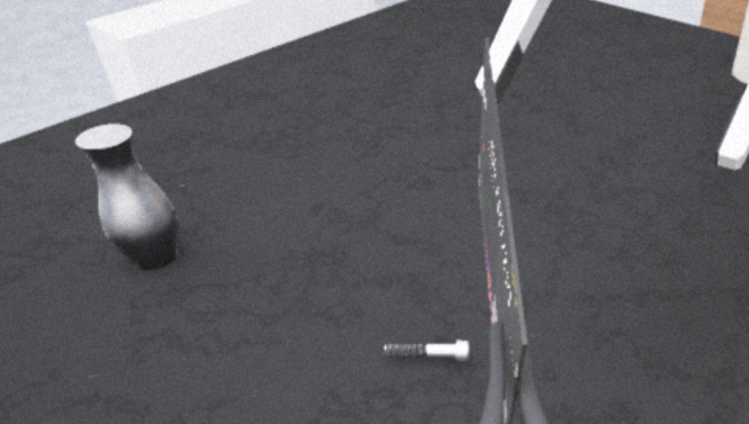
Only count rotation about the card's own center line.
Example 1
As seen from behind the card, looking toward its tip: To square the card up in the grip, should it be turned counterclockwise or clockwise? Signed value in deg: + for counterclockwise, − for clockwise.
2
